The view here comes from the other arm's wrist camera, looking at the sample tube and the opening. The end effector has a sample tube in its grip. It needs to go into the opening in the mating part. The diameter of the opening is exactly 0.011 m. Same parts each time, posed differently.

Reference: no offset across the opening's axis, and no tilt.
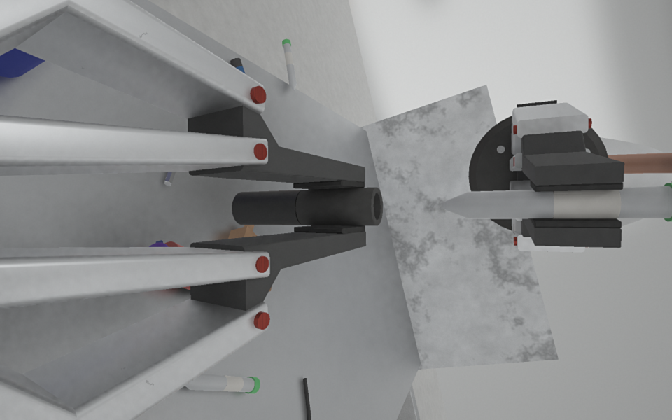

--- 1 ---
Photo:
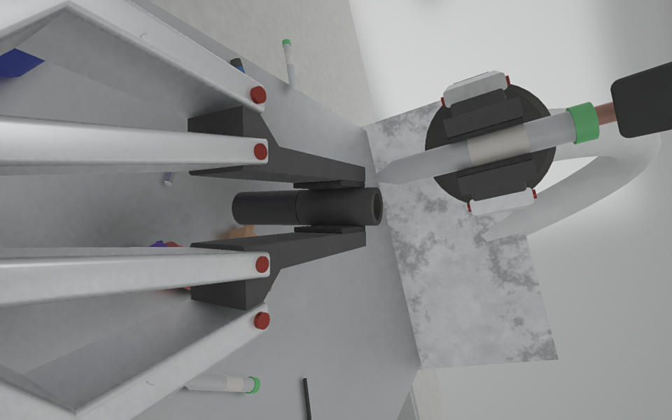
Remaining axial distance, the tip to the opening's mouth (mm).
0.4 mm

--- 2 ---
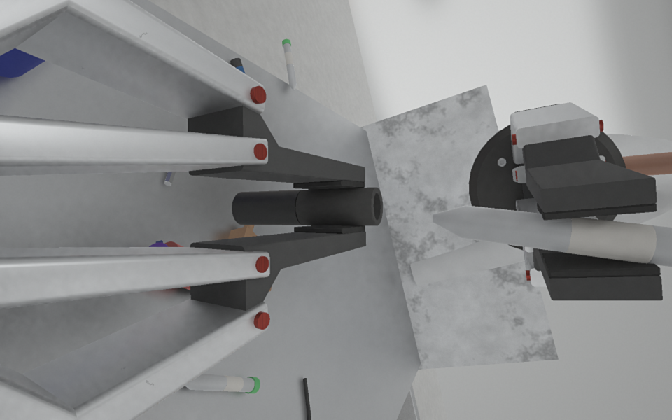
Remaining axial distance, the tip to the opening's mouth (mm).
25.8 mm
